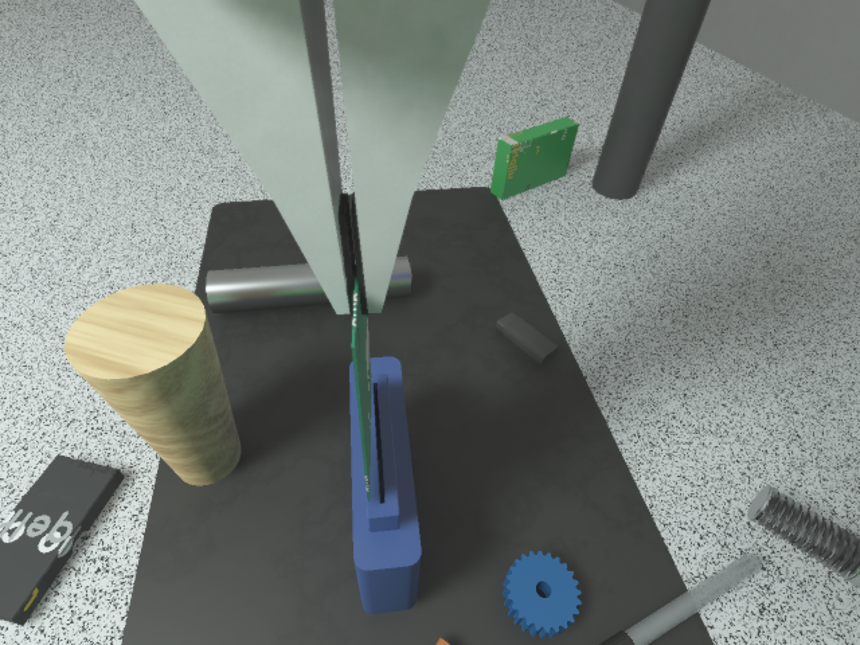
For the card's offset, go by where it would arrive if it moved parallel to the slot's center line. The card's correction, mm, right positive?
3 mm
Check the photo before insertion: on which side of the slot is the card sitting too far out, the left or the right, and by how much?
The left, 3 mm
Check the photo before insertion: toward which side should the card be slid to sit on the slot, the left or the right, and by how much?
The right, 3 mm
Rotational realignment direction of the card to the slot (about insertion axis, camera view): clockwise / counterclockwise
counterclockwise
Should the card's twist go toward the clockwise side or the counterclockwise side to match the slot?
counterclockwise
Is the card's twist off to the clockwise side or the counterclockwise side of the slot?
clockwise
